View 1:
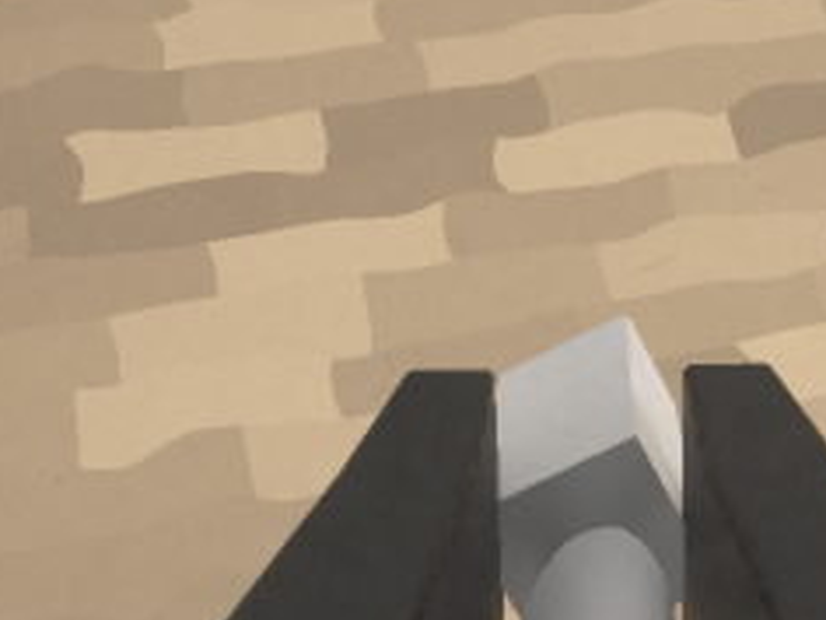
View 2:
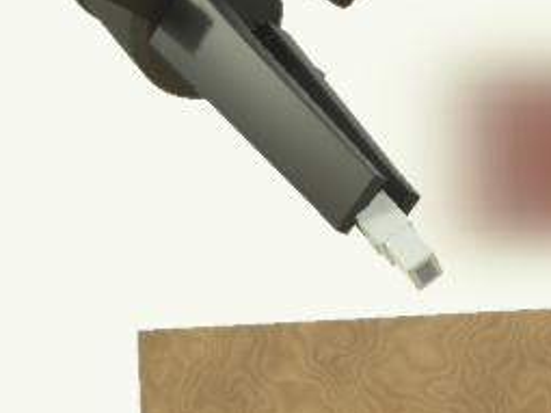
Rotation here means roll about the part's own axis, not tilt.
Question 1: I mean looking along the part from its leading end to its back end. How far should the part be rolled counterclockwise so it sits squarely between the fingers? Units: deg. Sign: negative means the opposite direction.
+26
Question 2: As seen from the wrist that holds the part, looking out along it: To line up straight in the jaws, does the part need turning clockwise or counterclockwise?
clockwise
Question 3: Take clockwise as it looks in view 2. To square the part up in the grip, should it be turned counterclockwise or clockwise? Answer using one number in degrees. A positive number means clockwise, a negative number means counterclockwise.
-26
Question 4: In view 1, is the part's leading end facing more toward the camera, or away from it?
away
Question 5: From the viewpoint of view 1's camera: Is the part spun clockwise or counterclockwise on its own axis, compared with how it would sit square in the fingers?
counterclockwise
